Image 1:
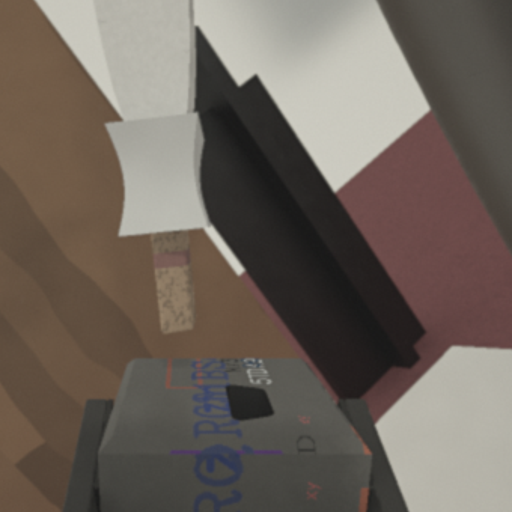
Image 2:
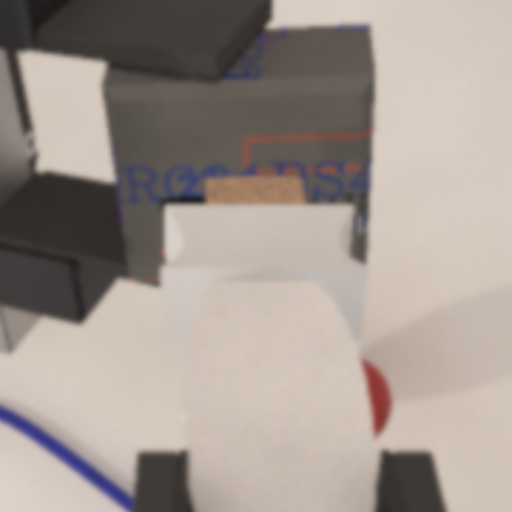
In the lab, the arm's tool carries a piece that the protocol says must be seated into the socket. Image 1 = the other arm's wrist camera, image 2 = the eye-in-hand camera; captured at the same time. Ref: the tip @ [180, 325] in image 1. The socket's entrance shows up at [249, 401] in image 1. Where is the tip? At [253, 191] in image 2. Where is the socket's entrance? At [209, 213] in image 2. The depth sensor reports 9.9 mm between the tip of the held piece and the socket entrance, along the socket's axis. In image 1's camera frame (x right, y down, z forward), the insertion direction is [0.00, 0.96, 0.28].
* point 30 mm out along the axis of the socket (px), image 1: [256, 191]
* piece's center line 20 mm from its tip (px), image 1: [166, 192]
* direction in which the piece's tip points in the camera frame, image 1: [0.10, 0.97, 0.21]
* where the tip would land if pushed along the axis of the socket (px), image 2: [255, 152]
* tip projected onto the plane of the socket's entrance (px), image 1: [180, 384]
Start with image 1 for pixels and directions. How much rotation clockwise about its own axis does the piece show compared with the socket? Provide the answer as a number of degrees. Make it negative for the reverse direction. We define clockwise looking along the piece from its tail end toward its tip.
4
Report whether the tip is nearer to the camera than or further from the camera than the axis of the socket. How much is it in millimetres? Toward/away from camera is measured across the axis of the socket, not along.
7 mm further
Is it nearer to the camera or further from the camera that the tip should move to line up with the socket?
nearer
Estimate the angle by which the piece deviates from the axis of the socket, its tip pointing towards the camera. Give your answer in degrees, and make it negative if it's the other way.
4
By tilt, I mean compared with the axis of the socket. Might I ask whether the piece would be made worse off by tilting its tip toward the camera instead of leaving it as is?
Yes
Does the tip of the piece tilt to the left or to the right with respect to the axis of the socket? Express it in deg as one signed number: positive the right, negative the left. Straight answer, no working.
6
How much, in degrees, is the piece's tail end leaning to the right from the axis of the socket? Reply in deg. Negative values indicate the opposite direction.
-6
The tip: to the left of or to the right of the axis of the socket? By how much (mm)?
11 mm left
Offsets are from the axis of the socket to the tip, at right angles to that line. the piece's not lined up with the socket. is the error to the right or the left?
to the left
